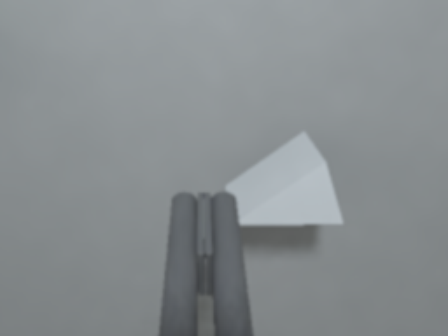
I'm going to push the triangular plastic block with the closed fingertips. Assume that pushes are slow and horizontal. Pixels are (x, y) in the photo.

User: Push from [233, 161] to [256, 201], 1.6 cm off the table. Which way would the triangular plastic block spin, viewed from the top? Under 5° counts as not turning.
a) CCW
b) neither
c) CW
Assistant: a
